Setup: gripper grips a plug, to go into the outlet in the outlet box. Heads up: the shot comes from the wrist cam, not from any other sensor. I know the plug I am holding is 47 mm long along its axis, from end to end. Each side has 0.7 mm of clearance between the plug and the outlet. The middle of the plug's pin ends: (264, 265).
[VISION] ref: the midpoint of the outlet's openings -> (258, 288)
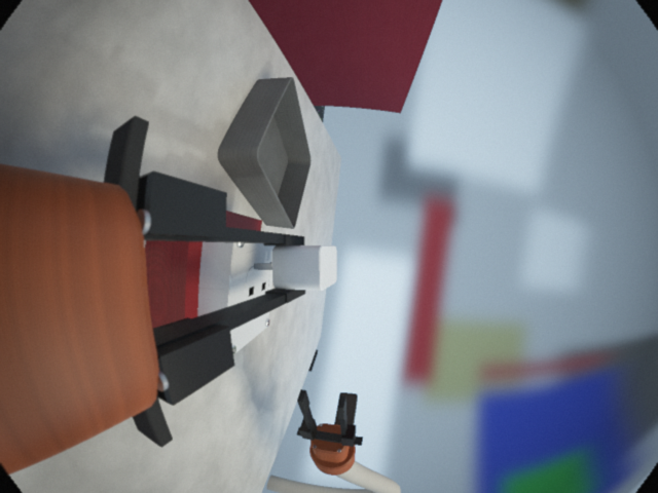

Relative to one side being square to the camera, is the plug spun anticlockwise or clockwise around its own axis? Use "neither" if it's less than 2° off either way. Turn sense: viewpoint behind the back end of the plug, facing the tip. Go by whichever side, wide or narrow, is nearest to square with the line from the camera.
Anticlockwise
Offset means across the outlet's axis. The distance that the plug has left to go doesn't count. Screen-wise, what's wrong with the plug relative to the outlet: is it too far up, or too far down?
It's too far up on the screen.
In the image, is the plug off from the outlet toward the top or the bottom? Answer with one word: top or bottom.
top
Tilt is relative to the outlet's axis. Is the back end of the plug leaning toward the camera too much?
Yes
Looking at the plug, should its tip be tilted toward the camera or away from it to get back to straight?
toward
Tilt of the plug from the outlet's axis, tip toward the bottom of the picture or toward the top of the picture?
Down
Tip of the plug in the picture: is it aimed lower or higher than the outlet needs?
lower
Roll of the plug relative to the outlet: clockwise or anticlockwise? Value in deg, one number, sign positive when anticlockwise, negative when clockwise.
1
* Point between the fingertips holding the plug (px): (295, 265)
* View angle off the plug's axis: 60°
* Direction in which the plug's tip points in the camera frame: [-0.97, 0.01, 0.25]
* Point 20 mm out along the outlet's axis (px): (284, 294)
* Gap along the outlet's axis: 2.2 mm
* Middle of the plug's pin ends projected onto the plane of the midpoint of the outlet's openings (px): (261, 264)
